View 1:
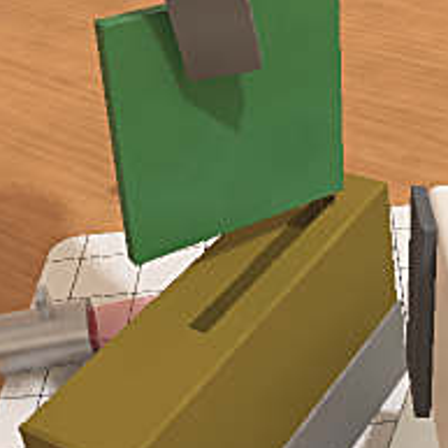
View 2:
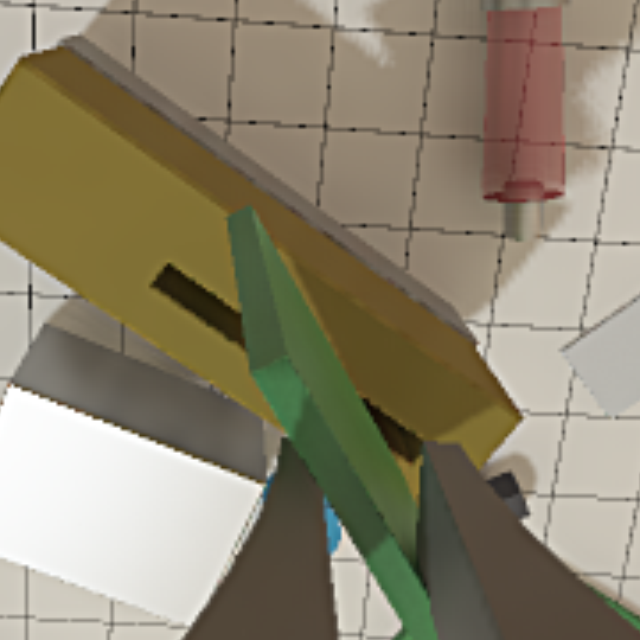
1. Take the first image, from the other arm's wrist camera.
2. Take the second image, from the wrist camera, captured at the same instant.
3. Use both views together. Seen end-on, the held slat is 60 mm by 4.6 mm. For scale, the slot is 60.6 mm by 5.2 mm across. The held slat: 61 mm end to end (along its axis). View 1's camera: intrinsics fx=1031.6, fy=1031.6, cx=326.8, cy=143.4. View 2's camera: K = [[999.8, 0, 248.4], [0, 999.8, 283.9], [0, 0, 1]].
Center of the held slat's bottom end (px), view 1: (241, 222)
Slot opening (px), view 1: (268, 255)
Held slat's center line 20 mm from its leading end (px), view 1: (235, 153)
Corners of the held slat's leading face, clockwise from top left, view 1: (128, 258), (334, 183), (344, 190), (136, 267)
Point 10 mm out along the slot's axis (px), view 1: (263, 223)
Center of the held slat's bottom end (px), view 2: (320, 353)
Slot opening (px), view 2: (293, 367)
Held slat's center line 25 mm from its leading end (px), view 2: (341, 420)
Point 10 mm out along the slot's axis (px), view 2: (297, 387)
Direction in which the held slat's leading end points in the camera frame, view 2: [-0.06, -0.34, 0.94]
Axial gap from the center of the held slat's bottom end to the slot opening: 8.2 mm
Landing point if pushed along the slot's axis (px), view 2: (316, 338)
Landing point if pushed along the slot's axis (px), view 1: (245, 248)
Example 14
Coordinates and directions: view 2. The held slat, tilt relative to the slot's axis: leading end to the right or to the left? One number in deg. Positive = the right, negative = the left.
-2
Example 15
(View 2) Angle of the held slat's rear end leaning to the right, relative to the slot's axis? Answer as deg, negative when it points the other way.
2
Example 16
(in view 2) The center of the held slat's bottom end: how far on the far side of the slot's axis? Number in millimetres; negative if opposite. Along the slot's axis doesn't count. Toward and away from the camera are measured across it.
-4.7
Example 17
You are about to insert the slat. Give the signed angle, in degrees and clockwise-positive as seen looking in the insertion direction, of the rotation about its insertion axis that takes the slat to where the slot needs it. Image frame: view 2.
-25°
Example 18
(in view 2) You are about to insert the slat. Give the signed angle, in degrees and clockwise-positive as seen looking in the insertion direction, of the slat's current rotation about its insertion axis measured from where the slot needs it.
+25°
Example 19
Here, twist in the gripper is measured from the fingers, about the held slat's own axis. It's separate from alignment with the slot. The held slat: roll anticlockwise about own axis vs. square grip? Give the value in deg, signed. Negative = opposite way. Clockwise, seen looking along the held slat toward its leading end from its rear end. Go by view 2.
30
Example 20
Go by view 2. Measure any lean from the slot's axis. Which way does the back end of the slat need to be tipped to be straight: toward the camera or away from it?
The back end needs to be tipped toward the camera.
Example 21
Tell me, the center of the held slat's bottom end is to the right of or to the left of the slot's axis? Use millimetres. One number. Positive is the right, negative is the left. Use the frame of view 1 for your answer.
-5.3
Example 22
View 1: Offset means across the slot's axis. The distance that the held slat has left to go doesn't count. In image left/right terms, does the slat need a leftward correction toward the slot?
No
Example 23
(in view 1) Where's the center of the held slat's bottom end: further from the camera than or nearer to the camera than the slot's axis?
Further
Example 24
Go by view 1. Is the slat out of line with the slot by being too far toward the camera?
No
